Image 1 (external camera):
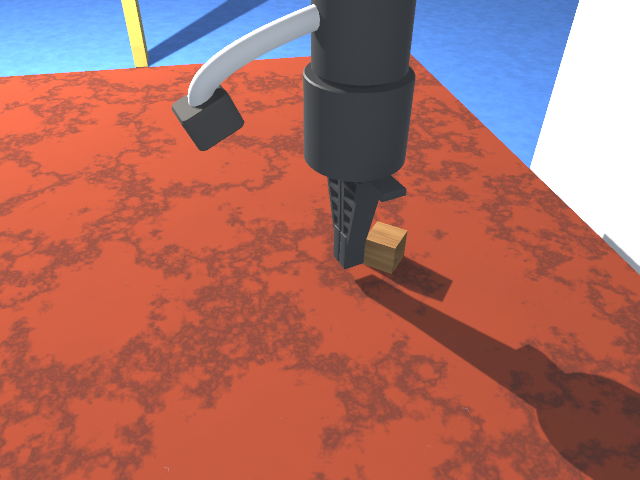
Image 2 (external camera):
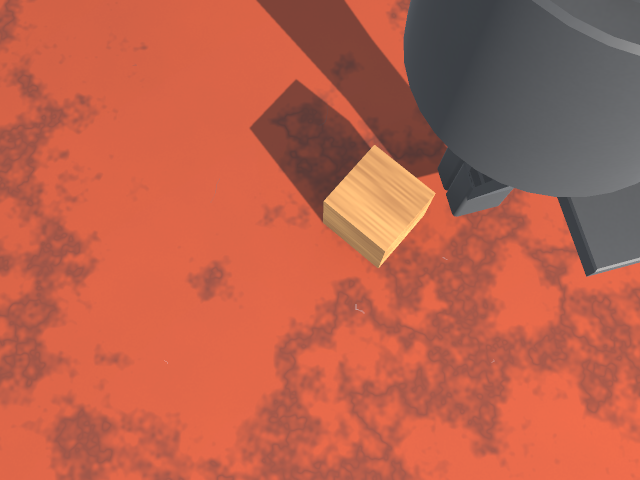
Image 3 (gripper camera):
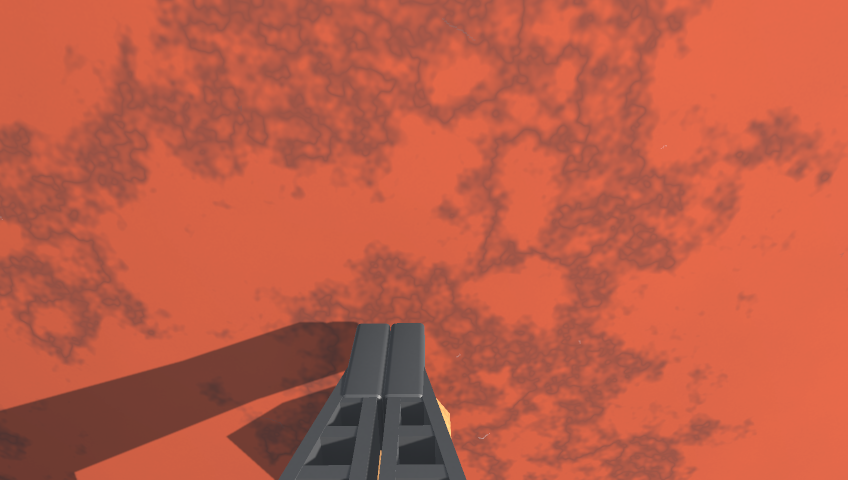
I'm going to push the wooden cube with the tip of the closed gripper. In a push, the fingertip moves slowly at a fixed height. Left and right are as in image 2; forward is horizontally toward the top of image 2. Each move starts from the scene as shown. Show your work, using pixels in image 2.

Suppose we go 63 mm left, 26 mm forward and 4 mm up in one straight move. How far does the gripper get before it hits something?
Path of the gripper's tip: (468, 185) to (294, 115)
Height above the table: 13 mm to 18 mm
After 9 mm, a finger hits the wooden cube at (435, 193).
Answer: About 9 mm

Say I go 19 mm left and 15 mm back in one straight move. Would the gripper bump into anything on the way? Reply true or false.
Path of the gripper's tip: (468, 185) to (416, 226)
Height above the table: 13 mm to 13 mm
After 9 mm, a finger hits the wooden cube at (432, 191).
Answer: true

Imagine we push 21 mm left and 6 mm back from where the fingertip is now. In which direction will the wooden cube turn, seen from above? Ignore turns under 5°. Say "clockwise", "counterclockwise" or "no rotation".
Center of mass: (376, 208)
Path: (468, 185) to (410, 200)
The line of the push goes through the center of mass.
The fingertip meets that side 34° from head-on, so it slides along it, and the force ends up left of the center of mass.
That turns it clockwise.
Answer: clockwise

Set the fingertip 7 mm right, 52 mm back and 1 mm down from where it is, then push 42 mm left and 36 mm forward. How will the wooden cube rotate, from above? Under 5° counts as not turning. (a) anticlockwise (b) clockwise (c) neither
Center of mass: (376, 208)
Path: (496, 330) to (375, 230)
Looking along the push, its line passes 6 mm left of the center of mass.
Pushing on the left turns it clockwise.
Answer: b

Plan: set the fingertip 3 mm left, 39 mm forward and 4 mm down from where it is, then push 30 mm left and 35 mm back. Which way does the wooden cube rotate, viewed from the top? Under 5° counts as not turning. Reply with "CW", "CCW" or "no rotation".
Center of mass: (376, 208)
Path: (453, 91) to (376, 177)
Looking along the push, its line passes 8 mm right of the center of mass.
Pushing on the right turns it counterclockwise.
Answer: CCW

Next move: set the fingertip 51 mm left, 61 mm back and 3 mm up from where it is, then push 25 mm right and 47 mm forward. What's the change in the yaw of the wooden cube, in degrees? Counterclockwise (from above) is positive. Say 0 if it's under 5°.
Center of mass: (376, 208)
Path: (329, 353) to (400, 220)
Looking along the push, its line passes 10 mm right of the center of mass.
Pushing on the right turns it counterclockwise.
Answer: 57
